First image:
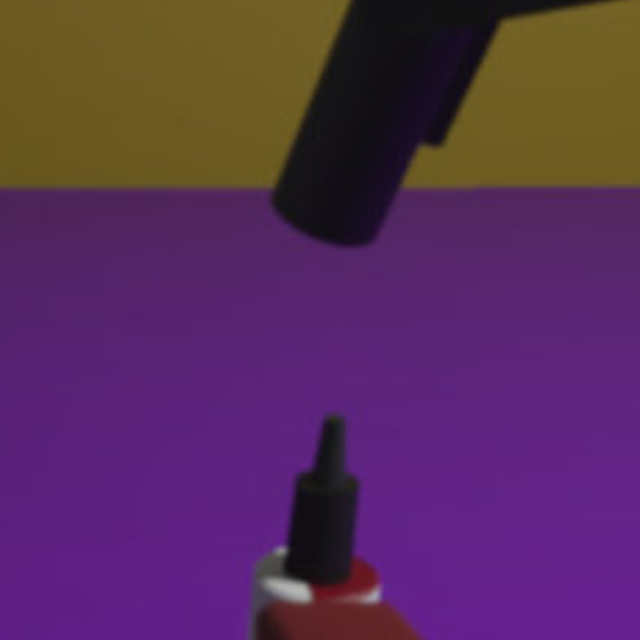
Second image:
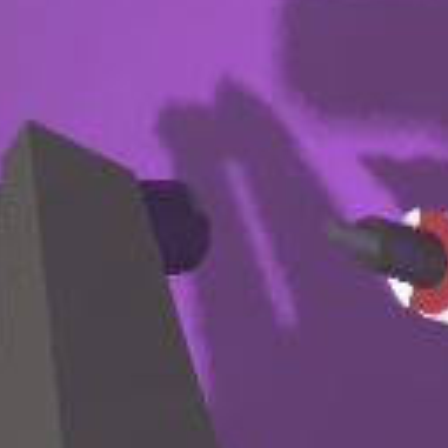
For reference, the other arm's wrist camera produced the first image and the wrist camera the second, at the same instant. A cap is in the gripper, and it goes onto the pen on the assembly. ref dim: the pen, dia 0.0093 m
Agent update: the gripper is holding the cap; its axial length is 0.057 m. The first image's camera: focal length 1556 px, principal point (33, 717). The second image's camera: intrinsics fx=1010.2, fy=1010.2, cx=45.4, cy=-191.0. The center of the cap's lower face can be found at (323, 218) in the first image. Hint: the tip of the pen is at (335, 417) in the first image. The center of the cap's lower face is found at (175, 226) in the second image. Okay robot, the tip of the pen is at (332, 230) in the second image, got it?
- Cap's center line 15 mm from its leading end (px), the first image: (377, 93)
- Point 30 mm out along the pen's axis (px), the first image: (363, 173)
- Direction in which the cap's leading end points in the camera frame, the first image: [-0.27, 0.69, 0.68]
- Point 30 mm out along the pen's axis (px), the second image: (186, 183)
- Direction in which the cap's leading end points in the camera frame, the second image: [0.70, 0.23, 0.67]
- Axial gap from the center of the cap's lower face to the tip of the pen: 26.3 mm
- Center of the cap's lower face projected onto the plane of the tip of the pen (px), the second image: (302, 263)
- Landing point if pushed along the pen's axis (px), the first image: (300, 434)
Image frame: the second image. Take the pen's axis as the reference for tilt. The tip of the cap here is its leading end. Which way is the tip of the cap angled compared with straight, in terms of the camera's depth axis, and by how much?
Away from the camera, 15.9°
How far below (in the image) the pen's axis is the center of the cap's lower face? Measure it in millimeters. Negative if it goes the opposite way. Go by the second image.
6.2
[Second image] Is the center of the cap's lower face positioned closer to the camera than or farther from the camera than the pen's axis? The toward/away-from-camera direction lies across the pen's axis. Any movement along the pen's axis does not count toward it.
Farther
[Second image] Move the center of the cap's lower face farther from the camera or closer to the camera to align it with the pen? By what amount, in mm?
Closer, 5.0 mm
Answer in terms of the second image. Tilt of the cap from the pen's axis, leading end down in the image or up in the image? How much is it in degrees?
Up, 11.4°
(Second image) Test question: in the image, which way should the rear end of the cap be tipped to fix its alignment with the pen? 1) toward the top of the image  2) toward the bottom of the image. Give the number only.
1
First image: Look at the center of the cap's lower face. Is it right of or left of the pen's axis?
Left
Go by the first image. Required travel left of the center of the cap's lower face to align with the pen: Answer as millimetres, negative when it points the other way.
-4.0
